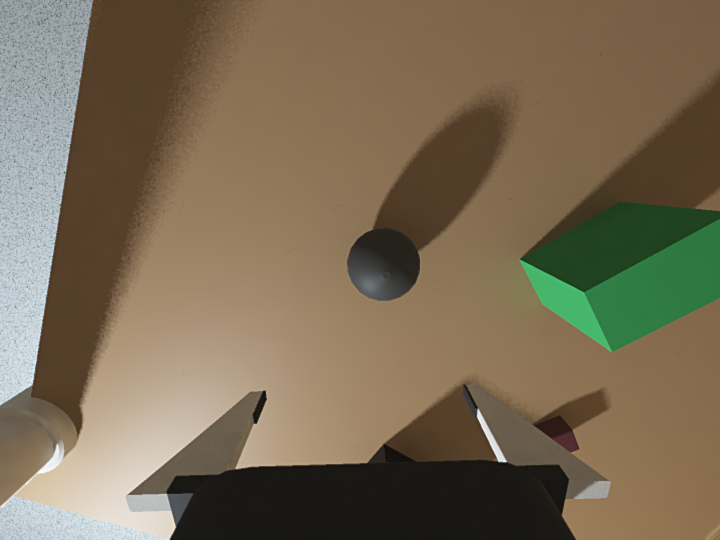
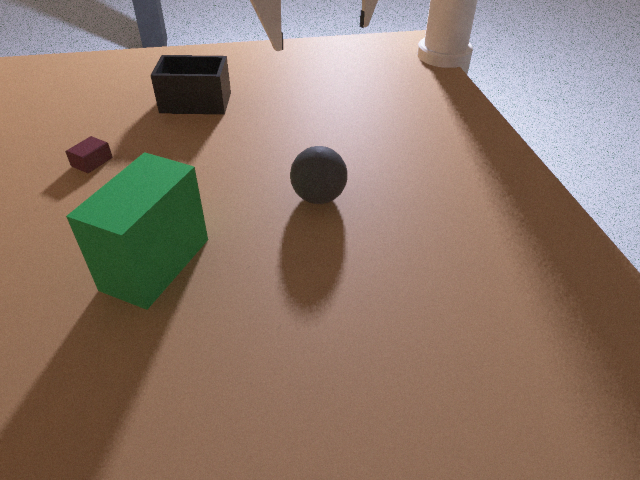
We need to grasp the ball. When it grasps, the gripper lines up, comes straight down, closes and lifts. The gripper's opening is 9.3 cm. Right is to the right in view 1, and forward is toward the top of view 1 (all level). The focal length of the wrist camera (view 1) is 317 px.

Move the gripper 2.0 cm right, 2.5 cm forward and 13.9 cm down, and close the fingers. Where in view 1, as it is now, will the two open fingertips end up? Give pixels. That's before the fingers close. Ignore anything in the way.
(331, 265) and (437, 262)

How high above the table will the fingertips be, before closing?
3.2 cm

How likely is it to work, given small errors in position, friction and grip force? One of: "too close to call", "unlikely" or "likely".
likely

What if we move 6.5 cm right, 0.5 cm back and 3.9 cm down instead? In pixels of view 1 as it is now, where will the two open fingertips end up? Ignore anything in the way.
(394, 358) and (550, 353)

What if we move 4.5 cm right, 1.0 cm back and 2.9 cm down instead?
(361, 375) and (524, 370)

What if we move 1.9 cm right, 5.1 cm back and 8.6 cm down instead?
(326, 377) and (446, 373)

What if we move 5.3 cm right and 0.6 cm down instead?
(376, 385) and (565, 380)

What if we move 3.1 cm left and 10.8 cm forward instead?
(161, 151) and (407, 143)

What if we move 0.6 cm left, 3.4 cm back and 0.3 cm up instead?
(259, 457) and (446, 451)

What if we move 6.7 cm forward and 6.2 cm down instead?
(285, 232) and (440, 227)

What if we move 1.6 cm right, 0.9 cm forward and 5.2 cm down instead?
(314, 327) and (463, 322)
